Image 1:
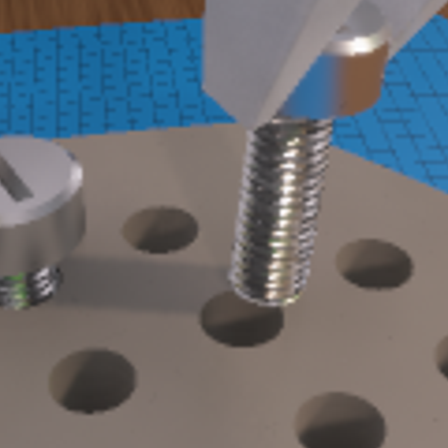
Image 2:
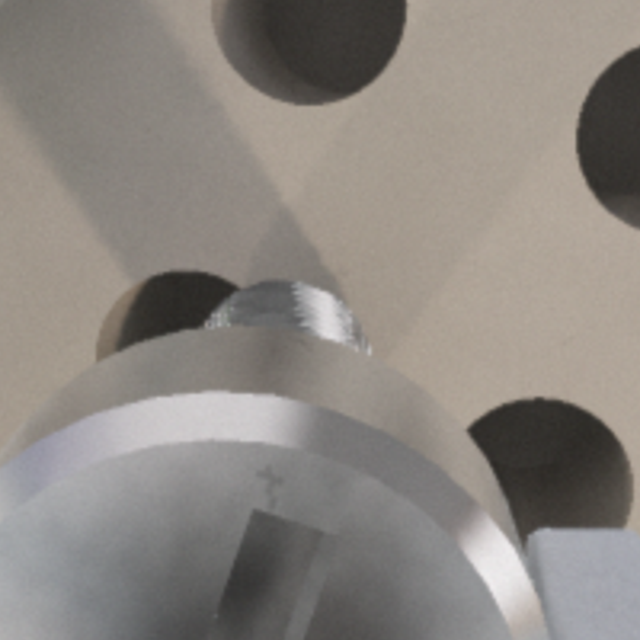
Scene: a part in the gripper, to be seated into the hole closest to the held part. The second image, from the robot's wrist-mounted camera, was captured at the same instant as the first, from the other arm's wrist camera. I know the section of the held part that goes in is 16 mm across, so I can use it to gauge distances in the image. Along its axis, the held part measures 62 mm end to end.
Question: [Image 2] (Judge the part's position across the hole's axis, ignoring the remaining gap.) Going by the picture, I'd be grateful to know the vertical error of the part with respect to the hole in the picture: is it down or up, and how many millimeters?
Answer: Up, 0.7 mm
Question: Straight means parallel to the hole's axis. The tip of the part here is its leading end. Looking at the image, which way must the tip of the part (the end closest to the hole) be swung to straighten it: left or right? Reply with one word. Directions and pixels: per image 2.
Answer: right
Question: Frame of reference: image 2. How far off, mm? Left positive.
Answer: -9.1 mm
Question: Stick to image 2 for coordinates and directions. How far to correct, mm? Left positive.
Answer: 9.1 mm
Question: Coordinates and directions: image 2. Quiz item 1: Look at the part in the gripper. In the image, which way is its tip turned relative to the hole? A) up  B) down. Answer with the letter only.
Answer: A
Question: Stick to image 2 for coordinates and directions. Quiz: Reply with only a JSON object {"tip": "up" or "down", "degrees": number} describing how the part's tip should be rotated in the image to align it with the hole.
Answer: {"tip": "down", "degrees": 2}
